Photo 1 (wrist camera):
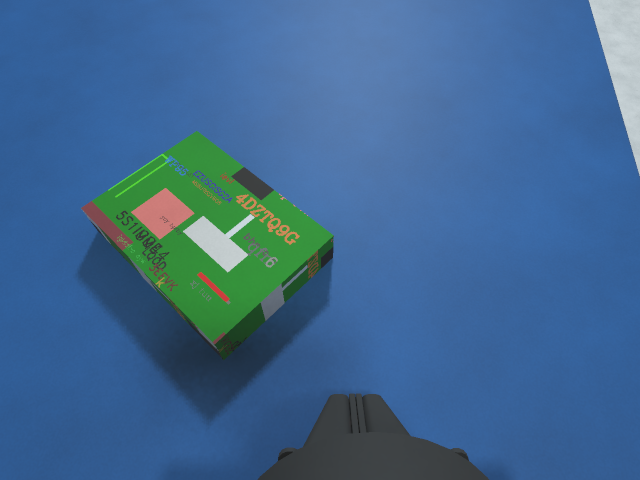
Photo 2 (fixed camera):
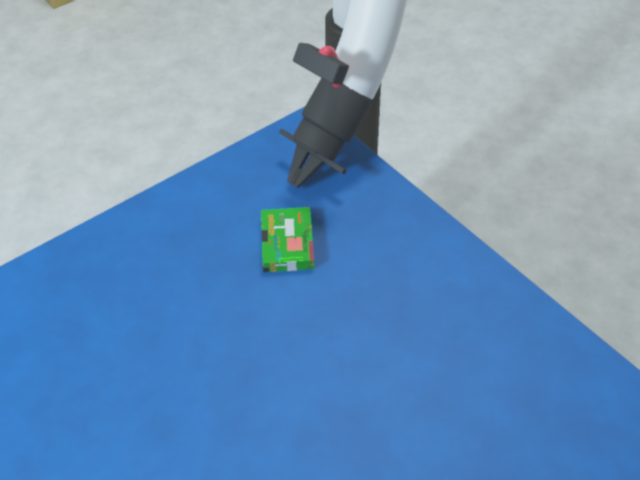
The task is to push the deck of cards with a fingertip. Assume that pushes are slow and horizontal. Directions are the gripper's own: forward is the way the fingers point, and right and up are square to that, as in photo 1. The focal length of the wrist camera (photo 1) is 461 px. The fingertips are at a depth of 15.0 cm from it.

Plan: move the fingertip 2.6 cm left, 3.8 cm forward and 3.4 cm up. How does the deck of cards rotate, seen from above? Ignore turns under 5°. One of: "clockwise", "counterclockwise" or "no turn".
counterclockwise

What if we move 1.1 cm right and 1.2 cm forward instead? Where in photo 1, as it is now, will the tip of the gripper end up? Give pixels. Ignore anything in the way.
(384, 381)
